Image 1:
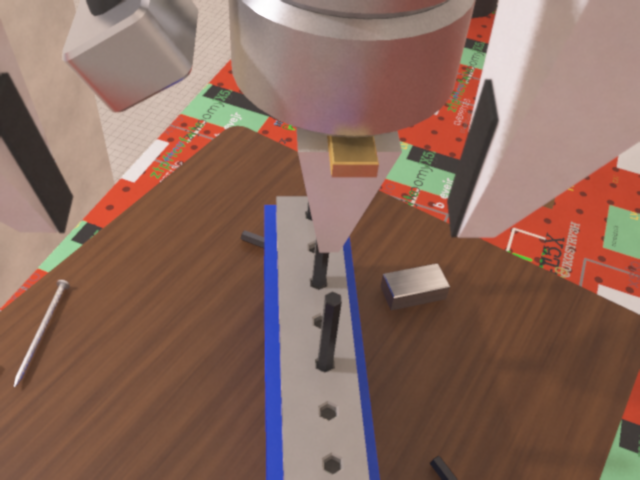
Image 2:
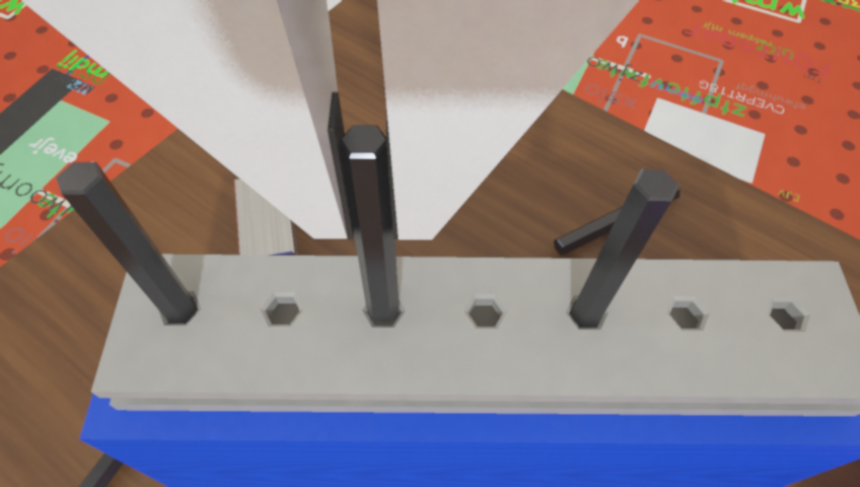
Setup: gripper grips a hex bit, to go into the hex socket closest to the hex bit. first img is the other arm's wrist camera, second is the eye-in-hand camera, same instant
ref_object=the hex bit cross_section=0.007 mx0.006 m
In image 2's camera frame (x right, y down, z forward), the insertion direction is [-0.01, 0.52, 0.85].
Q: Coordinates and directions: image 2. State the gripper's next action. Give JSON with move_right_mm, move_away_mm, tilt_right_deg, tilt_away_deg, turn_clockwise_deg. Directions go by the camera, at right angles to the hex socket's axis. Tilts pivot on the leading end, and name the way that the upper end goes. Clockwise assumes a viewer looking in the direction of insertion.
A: {"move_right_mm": 0.2, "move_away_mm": -0.1, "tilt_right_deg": 0, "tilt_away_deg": 0, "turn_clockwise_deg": 0}
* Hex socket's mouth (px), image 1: (318, 282)
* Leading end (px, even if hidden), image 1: (318, 281)
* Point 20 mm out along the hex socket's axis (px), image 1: (321, 254)
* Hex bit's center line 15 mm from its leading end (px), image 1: (320, 260)
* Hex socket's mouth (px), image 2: (383, 310)
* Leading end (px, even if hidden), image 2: (382, 309)
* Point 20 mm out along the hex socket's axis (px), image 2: (378, 263)
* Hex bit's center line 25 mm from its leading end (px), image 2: (375, 247)
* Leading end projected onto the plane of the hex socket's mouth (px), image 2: (382, 309)
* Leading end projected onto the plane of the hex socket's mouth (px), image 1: (318, 282)
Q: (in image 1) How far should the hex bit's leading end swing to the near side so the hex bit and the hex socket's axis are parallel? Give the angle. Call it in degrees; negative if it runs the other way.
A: 0
